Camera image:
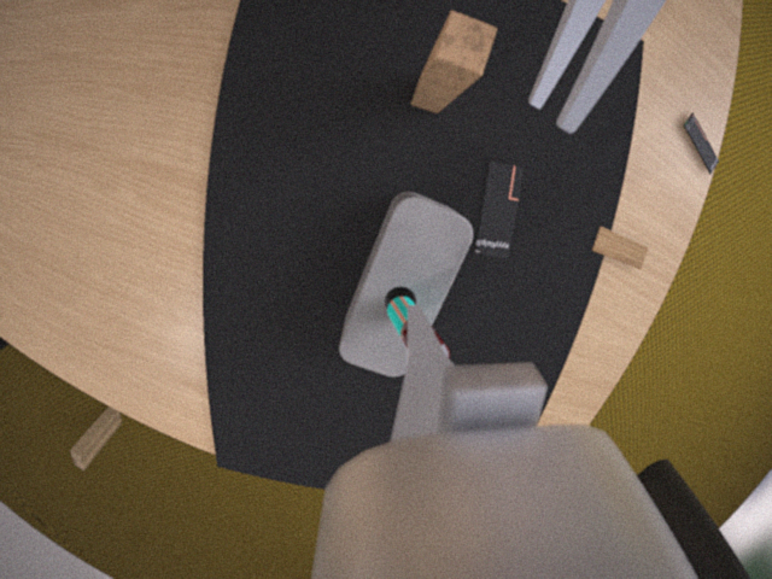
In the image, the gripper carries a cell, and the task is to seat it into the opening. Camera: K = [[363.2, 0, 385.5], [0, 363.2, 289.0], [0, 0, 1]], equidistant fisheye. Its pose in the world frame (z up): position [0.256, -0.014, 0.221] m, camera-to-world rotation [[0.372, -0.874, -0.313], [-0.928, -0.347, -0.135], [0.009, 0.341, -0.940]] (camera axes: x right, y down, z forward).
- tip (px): (400, 309)
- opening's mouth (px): (400, 301)
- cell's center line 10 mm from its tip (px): (405, 317)
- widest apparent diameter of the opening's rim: 32 px
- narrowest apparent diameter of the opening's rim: 29 px
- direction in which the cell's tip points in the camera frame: [-0.22, -0.34, 0.91]
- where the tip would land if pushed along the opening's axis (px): (400, 307)
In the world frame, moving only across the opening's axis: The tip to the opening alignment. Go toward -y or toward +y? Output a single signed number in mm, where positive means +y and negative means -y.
1.3
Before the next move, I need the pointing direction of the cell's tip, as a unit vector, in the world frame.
[-0.07, 0.20, -0.98]
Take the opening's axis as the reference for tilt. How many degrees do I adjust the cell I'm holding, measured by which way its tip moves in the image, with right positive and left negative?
12°
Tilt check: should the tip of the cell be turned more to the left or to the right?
right
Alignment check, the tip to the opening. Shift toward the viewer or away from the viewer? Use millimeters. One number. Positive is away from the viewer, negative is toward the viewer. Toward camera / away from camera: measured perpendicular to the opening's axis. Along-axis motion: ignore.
-3.2
